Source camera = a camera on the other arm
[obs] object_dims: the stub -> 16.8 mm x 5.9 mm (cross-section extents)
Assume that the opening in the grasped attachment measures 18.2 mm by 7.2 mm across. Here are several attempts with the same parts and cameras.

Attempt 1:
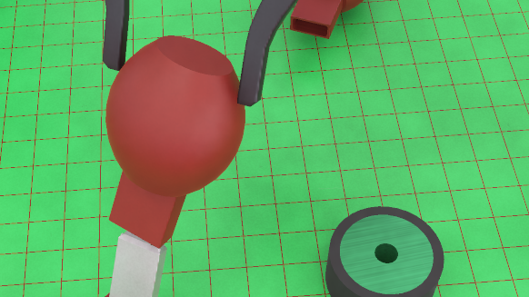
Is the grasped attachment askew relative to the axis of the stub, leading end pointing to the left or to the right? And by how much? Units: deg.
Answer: 6° left
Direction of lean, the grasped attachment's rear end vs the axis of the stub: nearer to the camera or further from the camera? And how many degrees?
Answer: 6° nearer
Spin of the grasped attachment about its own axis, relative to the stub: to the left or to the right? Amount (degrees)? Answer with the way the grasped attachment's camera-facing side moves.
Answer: 0°
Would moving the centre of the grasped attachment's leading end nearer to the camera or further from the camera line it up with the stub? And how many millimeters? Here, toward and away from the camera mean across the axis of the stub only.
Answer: 1 mm further
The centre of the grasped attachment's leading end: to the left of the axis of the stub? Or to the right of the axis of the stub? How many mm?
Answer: 2 mm left
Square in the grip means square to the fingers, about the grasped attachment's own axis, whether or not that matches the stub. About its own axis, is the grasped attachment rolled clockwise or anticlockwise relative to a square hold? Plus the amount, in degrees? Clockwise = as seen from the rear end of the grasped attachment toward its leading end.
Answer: 1° clockwise
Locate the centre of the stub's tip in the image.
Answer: [143, 239]
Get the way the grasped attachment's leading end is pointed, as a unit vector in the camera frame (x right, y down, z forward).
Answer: [-0.30, 0.77, 0.56]

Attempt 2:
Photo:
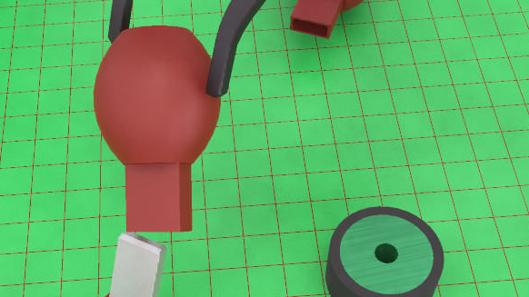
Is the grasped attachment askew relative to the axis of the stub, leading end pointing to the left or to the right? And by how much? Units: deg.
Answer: 11° right
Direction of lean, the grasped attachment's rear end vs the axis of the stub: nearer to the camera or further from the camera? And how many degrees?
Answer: 29° further
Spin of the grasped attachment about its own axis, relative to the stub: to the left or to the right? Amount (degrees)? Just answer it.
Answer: 2° left
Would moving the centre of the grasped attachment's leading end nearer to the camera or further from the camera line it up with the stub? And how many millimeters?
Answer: 4 mm further
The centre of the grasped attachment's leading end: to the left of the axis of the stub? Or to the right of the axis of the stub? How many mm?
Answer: 5 mm right
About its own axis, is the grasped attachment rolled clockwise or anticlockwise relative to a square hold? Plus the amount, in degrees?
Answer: 11° anticlockwise
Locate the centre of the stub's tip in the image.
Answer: [143, 239]
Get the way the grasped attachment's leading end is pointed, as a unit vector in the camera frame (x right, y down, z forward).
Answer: [0.02, 1.00, 0.02]

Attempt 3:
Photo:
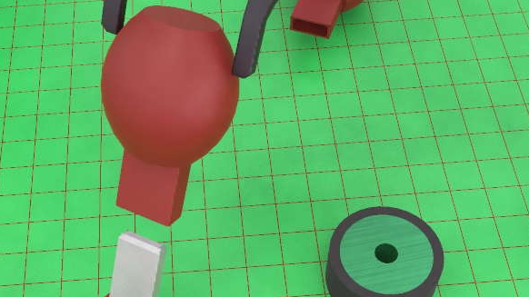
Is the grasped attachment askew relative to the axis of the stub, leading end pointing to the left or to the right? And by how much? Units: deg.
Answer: 0°
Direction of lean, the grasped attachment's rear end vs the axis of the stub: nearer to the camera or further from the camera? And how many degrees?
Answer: 0°
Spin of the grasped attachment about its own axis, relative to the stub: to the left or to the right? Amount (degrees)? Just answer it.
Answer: 0°
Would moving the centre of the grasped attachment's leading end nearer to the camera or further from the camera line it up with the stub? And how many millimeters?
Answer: 0 mm
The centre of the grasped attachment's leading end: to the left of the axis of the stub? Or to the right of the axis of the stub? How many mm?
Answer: 0 mm
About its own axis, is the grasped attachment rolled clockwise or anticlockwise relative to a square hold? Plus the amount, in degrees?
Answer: 0°
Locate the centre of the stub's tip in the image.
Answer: [143, 239]
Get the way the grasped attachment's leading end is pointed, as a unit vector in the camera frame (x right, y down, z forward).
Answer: [-0.20, 0.85, 0.48]

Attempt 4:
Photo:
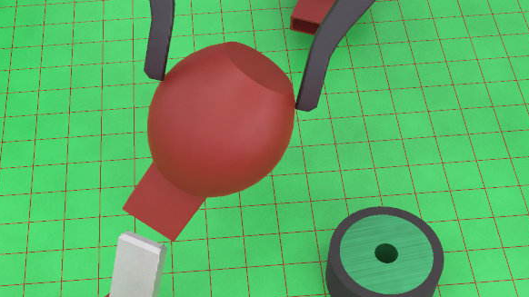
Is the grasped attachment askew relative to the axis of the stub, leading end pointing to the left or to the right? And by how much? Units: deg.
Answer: 20° left
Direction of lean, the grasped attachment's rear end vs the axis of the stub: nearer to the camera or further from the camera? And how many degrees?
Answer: 8° nearer
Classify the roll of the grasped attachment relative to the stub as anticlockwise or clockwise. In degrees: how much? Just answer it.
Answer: 14° anticlockwise
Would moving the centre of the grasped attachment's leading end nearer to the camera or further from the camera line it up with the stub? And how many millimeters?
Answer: 1 mm further
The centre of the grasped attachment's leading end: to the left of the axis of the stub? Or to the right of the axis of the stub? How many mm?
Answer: 2 mm right
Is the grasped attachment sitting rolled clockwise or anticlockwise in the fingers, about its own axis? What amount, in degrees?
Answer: 8° clockwise
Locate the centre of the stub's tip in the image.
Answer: [143, 239]
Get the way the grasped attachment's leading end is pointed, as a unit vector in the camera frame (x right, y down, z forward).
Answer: [-0.52, 0.66, 0.53]
